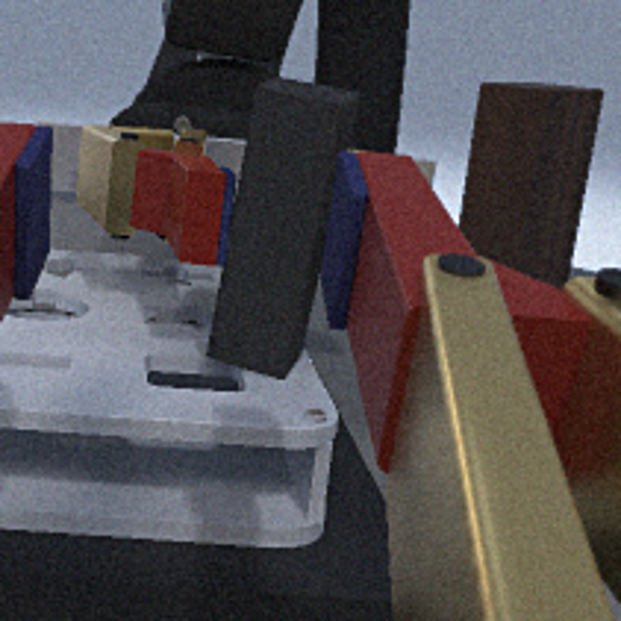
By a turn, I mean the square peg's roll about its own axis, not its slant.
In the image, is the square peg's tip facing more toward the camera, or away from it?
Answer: Away
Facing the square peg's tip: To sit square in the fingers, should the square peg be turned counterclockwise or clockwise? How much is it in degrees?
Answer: 22 degrees clockwise
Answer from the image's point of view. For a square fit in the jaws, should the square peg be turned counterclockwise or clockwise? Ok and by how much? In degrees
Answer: 22 degrees counterclockwise
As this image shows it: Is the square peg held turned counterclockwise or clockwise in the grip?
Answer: Clockwise
